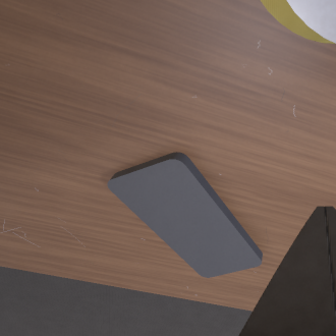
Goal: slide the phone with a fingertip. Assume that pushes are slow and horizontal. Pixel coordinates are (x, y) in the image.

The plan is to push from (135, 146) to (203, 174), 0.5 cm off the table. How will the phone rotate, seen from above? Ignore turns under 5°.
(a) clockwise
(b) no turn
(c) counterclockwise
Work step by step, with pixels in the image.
In the image, it goes mostly right.
The center of mass is at (195, 224).
The push's line passes above the center of mass.
Pushing right, above the center of mass, turns it clockwise.
Answer: a
